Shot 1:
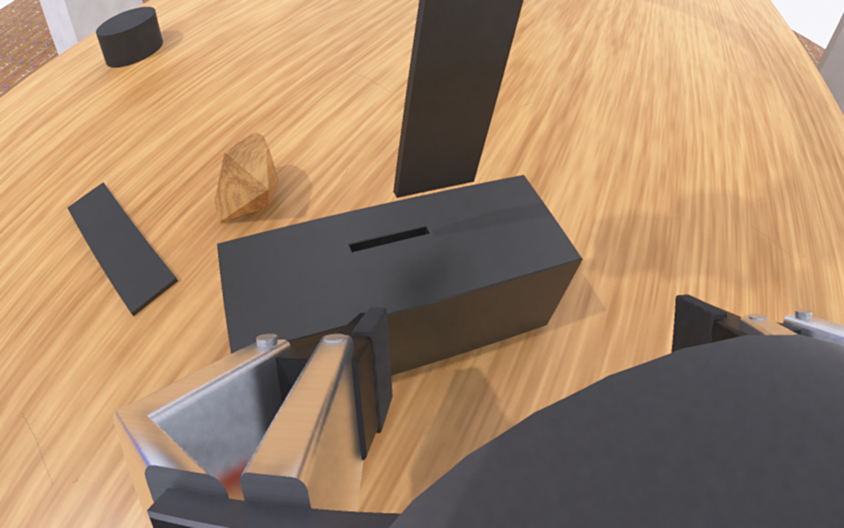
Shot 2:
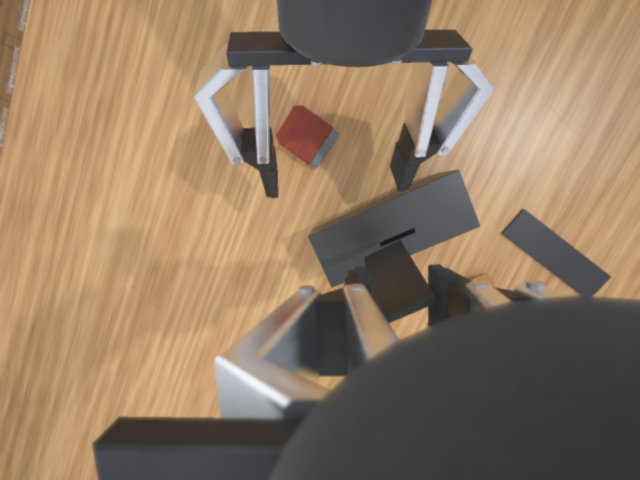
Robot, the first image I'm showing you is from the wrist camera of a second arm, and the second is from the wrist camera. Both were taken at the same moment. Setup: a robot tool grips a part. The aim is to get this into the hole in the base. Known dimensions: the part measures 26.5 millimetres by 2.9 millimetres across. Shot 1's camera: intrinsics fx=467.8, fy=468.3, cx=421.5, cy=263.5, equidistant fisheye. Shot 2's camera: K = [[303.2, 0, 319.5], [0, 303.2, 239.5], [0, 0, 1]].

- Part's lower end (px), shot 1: [434, 187]
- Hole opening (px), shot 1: [390, 238]
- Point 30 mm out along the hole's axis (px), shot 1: [391, 169]
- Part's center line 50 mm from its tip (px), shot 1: [466, 36]
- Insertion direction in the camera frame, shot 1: [-0.07, 0.60, 0.79]
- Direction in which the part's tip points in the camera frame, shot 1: [-0.13, 0.63, 0.77]
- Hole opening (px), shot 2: [397, 237]
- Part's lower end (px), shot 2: [383, 250]
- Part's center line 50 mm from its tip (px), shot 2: [390, 273]
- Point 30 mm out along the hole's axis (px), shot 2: [406, 245]
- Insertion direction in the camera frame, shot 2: [0.06, -0.17, 0.98]
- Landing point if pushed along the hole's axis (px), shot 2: [379, 245]
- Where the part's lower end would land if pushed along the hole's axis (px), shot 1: [429, 229]
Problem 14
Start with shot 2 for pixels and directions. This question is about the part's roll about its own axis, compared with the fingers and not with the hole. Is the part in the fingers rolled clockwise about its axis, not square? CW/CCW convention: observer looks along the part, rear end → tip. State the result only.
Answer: No
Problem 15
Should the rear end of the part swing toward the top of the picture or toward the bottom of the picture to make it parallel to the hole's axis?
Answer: Up
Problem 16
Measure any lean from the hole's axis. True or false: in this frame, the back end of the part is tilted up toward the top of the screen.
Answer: False
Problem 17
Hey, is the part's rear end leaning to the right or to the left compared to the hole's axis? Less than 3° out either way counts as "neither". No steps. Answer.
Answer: Left
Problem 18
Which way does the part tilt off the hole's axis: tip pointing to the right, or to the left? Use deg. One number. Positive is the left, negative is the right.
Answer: -4
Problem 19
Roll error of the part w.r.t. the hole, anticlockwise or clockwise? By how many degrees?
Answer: Anticlockwise, 4°
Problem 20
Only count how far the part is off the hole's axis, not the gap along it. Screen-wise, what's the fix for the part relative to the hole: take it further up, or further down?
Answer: Take it further up on the screen.
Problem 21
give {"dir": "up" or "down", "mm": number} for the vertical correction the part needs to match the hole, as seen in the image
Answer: {"dir": "up", "mm": 5.7}
